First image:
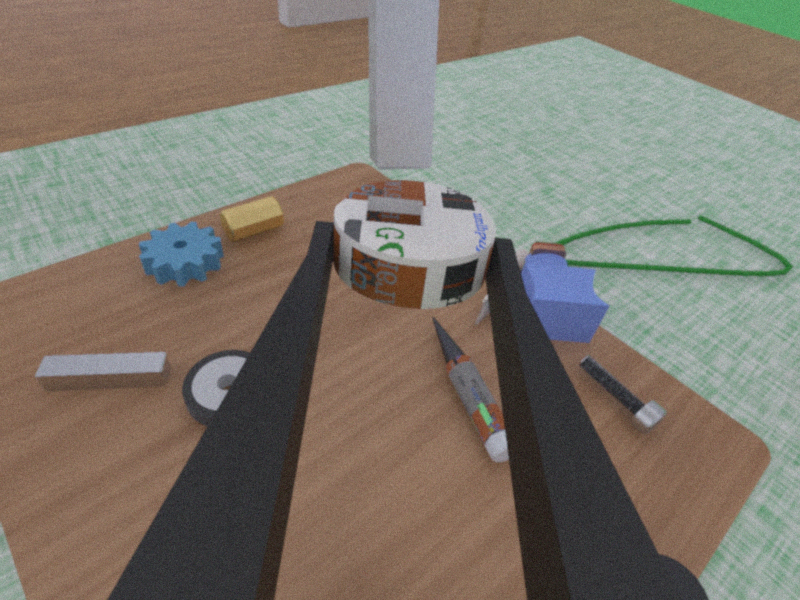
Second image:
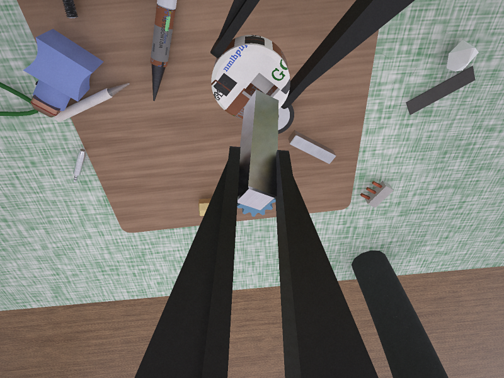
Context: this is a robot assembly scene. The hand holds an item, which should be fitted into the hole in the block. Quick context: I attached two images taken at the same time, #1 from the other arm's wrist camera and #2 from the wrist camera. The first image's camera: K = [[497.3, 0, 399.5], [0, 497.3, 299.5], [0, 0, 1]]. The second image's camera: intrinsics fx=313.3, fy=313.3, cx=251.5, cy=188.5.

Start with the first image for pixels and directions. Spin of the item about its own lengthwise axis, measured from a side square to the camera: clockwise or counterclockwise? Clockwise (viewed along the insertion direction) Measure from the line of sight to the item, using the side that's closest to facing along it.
counterclockwise
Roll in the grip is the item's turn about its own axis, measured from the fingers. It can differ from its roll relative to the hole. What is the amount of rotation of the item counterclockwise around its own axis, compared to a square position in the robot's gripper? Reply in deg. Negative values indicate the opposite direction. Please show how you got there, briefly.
Across its tip, its midline runs from (375, 164) to (422, 164)
Square in the fingers, that would run from (379, 166) to (418, 162)
So it's rolled about 23° clockwise
Answer: -23
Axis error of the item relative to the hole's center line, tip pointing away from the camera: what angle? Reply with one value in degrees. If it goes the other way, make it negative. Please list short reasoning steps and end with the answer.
If it were straight, the item would be seen about 69° from end-on
It's seen about 80° from end-on
Its rear end leans 80 - 69 = 11° farther from the camera, so its tip points closer to the camera
Answer: -11
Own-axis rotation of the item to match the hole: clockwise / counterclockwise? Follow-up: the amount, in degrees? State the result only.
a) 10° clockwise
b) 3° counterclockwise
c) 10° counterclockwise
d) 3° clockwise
a
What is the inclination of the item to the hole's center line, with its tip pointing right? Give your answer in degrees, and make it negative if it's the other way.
5
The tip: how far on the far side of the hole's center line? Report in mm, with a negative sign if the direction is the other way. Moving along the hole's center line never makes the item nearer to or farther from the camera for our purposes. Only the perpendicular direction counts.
0.2
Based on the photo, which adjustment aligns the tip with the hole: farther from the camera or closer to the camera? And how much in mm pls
0.2 mm closer
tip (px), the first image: (399, 164)
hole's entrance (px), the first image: (395, 210)
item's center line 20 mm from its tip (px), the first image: (400, 81)
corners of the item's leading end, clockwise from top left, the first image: (372, 160), (417, 160), (427, 168), (379, 169)
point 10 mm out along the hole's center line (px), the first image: (398, 176)
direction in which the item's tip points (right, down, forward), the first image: [-0.02, 0.90, 0.43]
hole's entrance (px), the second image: (260, 91)
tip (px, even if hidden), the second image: (261, 102)
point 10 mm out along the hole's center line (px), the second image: (261, 99)
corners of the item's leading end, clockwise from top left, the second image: (256, 90), (276, 99), (265, 114), (246, 105)
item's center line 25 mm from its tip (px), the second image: (259, 135)
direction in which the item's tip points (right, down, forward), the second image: [0.06, -0.82, 0.57]
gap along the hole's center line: 13.1 mm
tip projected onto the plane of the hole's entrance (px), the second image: (260, 91)
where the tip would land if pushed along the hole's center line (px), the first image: (394, 210)
